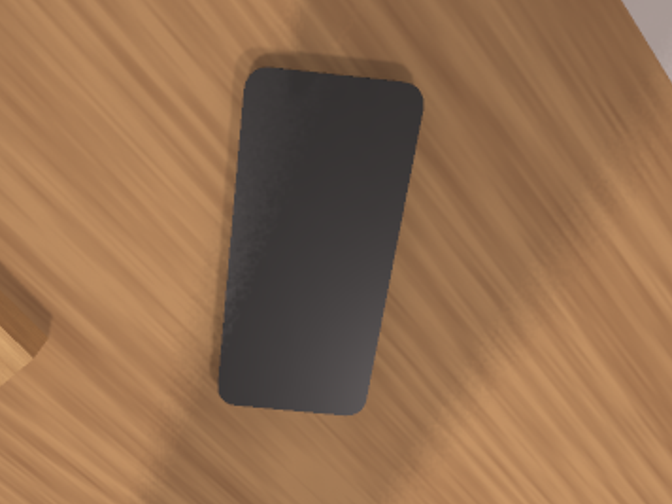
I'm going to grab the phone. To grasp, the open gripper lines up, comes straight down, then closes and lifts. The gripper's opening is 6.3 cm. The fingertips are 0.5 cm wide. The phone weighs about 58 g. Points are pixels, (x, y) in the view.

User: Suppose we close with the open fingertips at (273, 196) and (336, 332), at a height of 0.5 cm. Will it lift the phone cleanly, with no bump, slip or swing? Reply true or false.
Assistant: false
